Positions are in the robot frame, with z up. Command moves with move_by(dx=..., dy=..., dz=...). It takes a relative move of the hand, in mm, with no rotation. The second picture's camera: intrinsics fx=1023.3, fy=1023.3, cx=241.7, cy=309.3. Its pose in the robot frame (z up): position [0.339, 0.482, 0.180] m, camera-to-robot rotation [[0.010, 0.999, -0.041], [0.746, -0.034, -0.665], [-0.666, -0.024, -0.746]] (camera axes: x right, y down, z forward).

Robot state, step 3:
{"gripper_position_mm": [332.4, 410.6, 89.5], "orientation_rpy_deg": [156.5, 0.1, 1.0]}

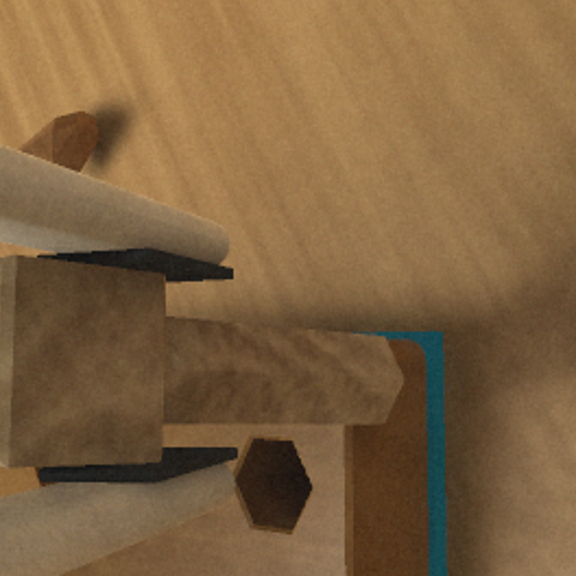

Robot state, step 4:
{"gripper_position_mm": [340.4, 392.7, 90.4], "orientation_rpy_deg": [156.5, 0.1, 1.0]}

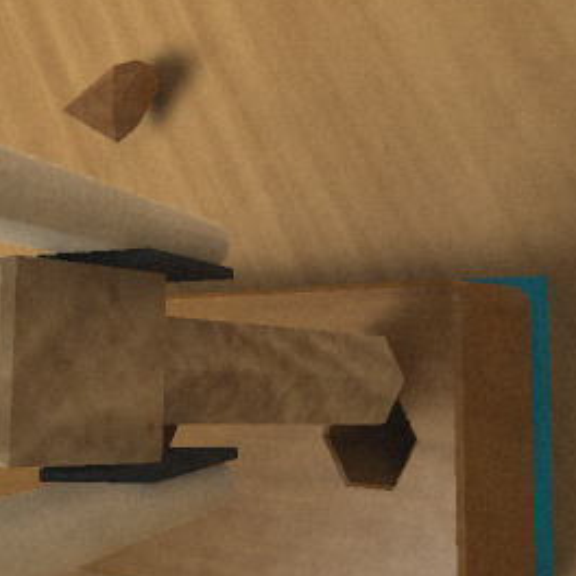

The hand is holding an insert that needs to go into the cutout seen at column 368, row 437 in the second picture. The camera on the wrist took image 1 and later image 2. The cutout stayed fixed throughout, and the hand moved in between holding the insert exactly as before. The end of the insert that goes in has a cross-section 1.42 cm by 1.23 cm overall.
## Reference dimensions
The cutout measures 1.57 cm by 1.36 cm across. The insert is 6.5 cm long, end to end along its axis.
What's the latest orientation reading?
[156.5, 0.1, 1.0]

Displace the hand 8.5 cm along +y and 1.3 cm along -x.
move_by(dx=-13.0, dy=85.0, dz=0.0)

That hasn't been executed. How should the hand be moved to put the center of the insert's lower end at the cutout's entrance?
move_by(dx=8.3, dy=-0.7, dz=-1.7)
